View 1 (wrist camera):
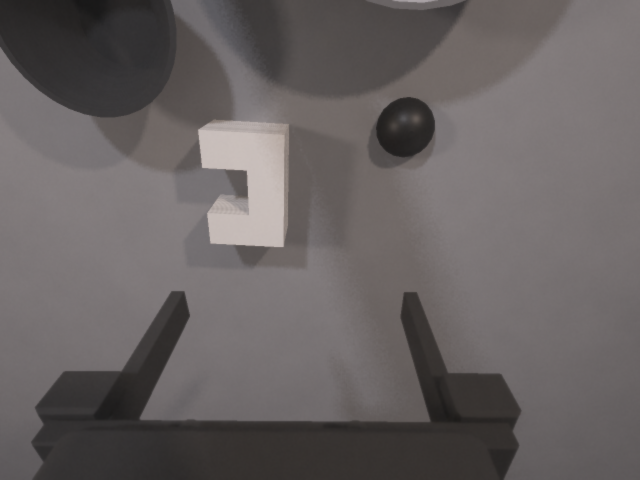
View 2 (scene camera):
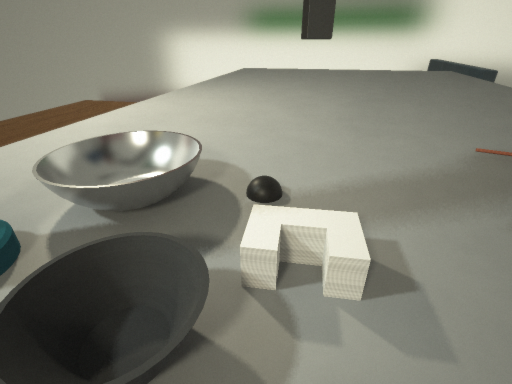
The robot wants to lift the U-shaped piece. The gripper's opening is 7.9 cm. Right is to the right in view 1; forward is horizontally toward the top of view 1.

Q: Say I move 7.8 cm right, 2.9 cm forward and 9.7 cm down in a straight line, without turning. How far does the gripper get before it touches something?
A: All the way
